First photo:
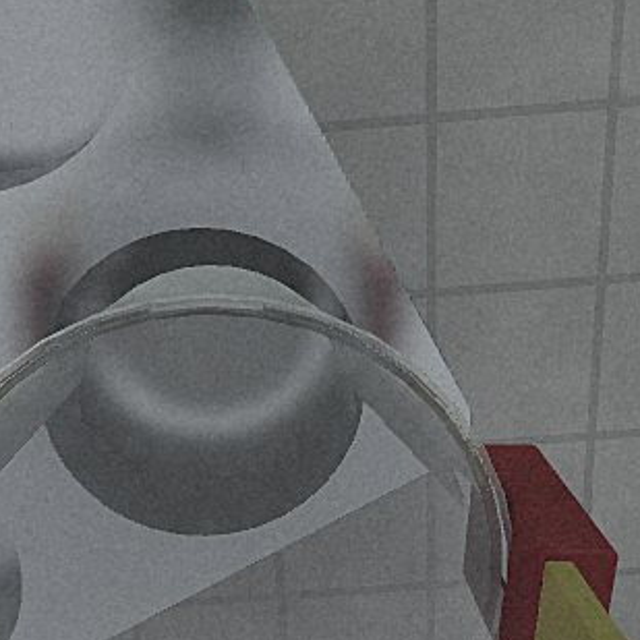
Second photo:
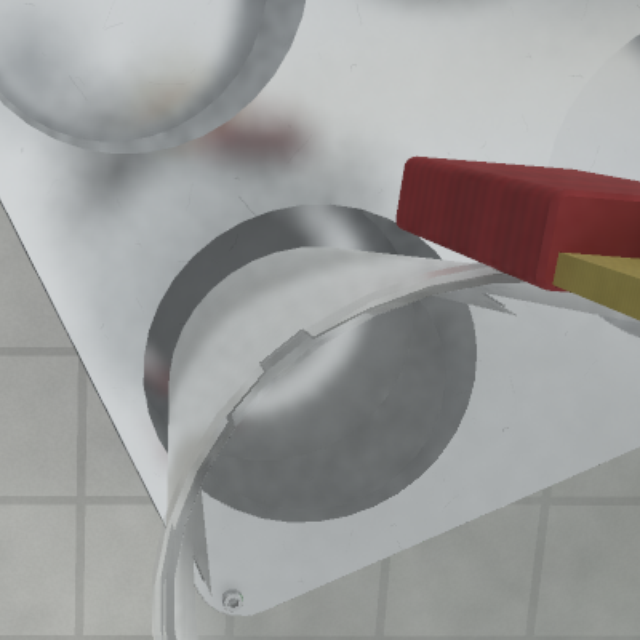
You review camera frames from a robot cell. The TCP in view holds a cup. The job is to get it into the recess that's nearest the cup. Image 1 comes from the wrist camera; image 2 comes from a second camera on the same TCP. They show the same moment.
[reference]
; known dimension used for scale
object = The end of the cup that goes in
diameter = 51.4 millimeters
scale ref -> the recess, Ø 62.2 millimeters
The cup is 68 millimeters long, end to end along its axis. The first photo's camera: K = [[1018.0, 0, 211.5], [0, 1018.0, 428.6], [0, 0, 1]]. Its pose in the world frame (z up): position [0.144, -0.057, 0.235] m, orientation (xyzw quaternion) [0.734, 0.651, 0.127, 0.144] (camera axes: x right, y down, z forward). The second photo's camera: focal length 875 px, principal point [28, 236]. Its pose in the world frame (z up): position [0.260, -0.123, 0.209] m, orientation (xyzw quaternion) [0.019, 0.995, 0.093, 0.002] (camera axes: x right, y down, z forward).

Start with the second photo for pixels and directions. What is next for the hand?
It's lined up and straight, so push it straight in.
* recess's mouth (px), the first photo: [201, 391]
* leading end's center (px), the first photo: [211, 399]
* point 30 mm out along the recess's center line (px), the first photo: [199, 454]
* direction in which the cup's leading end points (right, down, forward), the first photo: [0.00, -0.38, 0.93]
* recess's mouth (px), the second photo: [309, 369]
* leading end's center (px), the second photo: [308, 383]
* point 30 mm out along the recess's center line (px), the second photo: [371, 434]
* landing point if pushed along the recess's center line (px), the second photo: [304, 378]
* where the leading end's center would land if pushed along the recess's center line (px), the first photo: [211, 395]
